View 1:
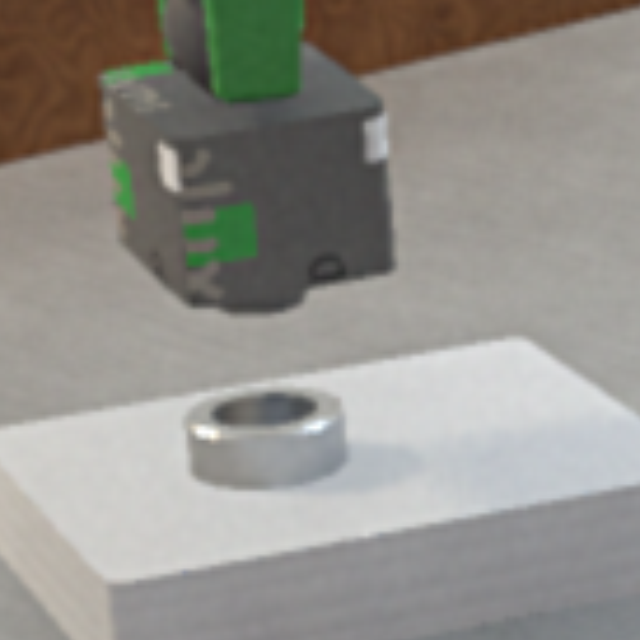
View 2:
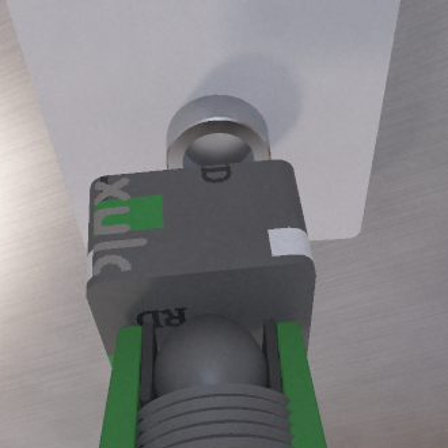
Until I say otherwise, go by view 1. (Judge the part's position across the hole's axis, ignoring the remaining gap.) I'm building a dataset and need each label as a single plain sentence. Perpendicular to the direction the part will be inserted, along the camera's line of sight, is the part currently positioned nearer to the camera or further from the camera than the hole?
It is positioned further from the camera.
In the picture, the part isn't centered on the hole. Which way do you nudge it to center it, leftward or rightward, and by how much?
Leftward, 0.9 mm
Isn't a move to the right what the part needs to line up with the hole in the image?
No
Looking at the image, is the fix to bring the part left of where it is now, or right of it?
The fix is to bring it left.
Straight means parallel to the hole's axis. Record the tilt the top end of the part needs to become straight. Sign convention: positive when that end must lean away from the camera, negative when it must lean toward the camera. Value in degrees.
3°
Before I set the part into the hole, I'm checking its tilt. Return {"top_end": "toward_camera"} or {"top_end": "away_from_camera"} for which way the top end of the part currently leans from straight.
{"top_end": "toward_camera"}
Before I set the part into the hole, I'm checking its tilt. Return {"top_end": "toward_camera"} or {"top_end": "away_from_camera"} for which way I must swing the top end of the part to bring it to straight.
{"top_end": "away_from_camera"}
